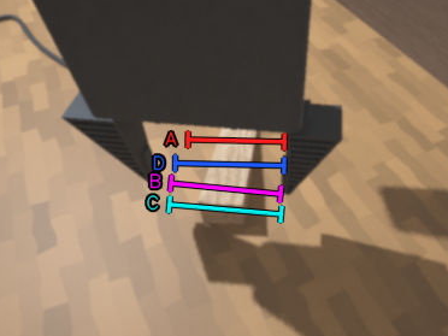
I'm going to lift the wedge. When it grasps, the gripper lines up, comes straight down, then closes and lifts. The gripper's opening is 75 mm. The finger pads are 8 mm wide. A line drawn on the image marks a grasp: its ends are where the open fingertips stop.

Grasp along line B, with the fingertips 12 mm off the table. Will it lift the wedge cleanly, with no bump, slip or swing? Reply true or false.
true
